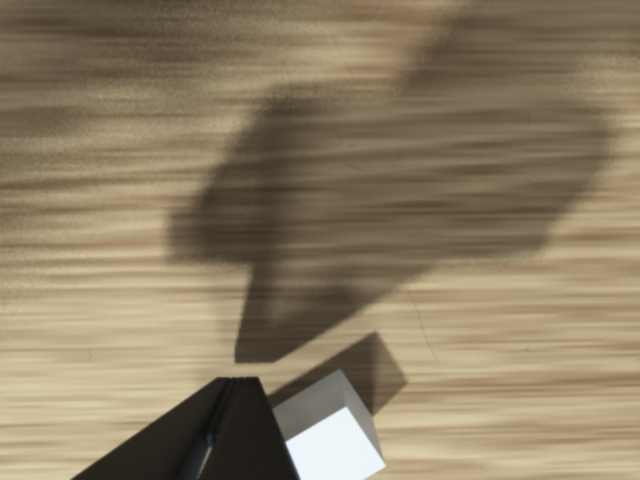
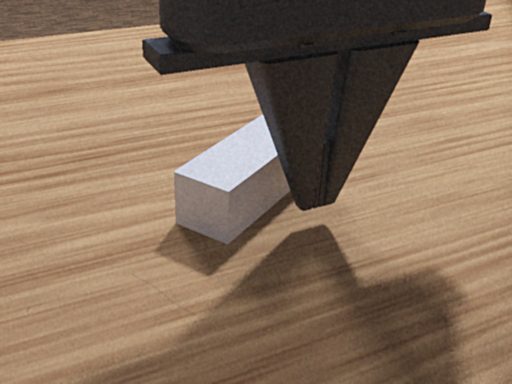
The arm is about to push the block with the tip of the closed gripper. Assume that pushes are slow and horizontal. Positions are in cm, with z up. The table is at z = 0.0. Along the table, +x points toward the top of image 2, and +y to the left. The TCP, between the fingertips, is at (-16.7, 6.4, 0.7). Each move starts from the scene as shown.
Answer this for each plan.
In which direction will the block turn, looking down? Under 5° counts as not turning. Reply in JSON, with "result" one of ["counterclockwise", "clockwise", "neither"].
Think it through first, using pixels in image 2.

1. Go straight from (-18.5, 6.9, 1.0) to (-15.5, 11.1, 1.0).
Center of mass: (247, 172)
Path: (305, 226) to (191, 179)
Looking along the push, its line passes 1.6 cm left of the center of mass.
Pushing on the left turns it clockwise.
Answer: {"result": "clockwise"}

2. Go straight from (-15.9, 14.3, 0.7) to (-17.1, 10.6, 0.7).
Center of mass: (247, 172)
Path: (104, 189) to (202, 209)
Looking along the push, its line passes 2.4 cm right of the center of mass.
Pushing on the right turns it counterclockwise.
Answer: {"result": "counterclockwise"}

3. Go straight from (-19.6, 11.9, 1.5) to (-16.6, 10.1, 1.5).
Center of mass: (247, 172)
Path: (154, 228) to (216, 183)
Looking along the push, its line passes 0.2 cm left of the center of mass.
That leaves almost no lever to turn it.
Answer: {"result": "neither"}

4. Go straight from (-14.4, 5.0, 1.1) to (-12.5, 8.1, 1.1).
Center of mass: (247, 172)
Path: (345, 167) to (268, 143)
Looking along the push, its line passes 2.7 cm right of the center of mass.
Pushing on the right turns it counterclockwise.
Answer: {"result": "counterclockwise"}

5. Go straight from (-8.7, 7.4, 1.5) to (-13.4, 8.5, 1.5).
Center of mass: (247, 172)
Path: (281, 98) to (257, 143)
The line of the push goes through the center of mass.
That leaves almost no lever to turn it.
Answer: {"result": "neither"}

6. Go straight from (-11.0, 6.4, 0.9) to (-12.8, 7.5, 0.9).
Center of mass: (247, 172)
Path: (305, 133) to (281, 151)
The line of the push goes through the center of mass.
That leaves almost no lever to turn it.
Answer: {"result": "neither"}
